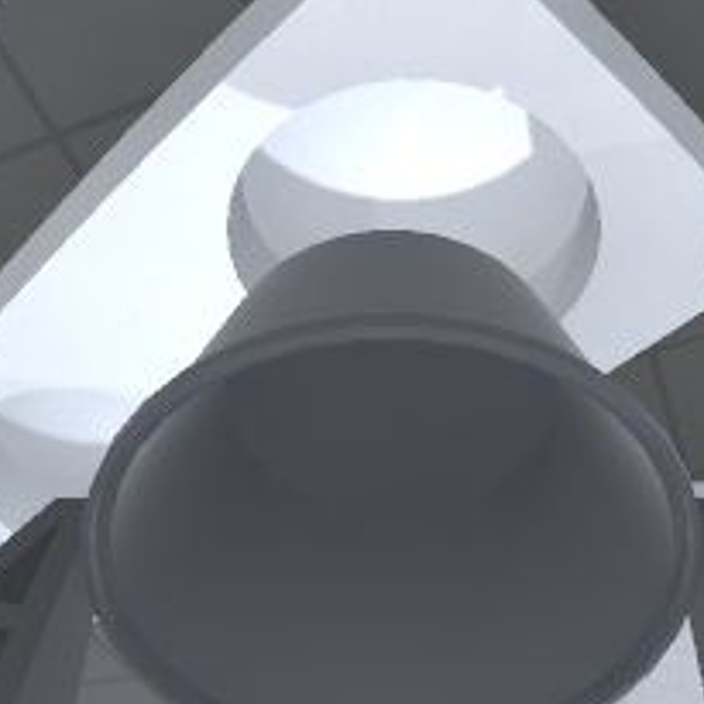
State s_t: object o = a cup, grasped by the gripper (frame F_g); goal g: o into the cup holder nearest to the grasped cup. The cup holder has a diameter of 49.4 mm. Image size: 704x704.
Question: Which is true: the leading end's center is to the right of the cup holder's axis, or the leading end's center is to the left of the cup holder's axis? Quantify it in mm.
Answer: Left, 2.3 mm

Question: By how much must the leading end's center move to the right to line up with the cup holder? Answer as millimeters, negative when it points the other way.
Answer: +2.3

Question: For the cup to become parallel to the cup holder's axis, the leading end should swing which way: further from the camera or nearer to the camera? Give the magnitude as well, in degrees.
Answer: Nearer, 11°

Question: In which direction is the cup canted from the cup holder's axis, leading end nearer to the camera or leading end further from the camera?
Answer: Further

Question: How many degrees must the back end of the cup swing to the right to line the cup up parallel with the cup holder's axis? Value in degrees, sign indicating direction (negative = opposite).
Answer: -1

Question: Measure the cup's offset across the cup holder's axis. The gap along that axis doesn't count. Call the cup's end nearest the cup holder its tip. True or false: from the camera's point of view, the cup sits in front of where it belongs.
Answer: False

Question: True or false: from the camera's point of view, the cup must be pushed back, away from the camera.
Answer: False

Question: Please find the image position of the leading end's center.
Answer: [391, 385]

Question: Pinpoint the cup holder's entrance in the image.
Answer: [413, 243]

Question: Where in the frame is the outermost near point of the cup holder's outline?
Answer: [418, 79]

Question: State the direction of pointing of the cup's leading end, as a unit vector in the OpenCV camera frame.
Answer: [0.00, -0.50, 0.86]

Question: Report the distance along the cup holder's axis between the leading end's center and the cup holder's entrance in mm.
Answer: 22.0 mm

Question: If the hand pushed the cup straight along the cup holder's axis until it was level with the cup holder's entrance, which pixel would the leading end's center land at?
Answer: [395, 267]

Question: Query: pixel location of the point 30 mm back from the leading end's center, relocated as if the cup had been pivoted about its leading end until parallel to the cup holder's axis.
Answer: [383, 599]
